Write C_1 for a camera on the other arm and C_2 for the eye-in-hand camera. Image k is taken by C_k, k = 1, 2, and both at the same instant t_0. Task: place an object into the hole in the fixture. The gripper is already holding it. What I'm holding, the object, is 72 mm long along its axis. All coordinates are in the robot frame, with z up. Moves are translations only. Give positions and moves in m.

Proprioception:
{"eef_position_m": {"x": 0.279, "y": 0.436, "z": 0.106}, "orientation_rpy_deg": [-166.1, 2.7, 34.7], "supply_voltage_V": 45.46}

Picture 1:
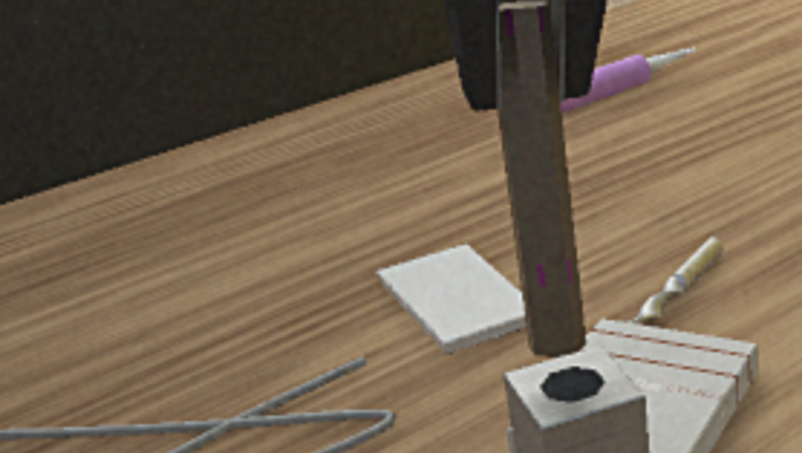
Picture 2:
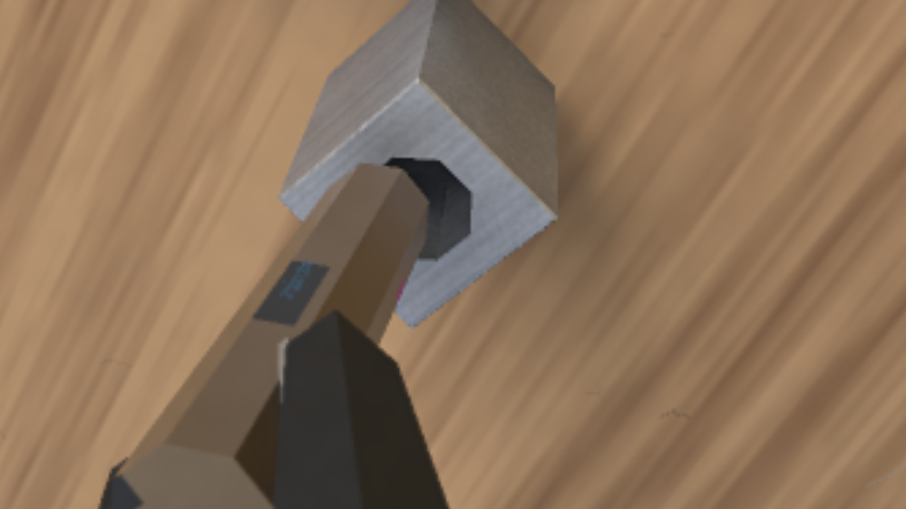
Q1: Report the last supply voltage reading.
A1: 45.46 V
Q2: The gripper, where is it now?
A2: {"x": 0.279, "y": 0.436, "z": 0.106}
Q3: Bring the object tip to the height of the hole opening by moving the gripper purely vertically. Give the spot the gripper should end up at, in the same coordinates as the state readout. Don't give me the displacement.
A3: {"x": 0.279, "y": 0.436, "z": 0.098}
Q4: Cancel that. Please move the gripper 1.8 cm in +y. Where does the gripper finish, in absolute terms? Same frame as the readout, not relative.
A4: {"x": 0.279, "y": 0.454, "z": 0.106}
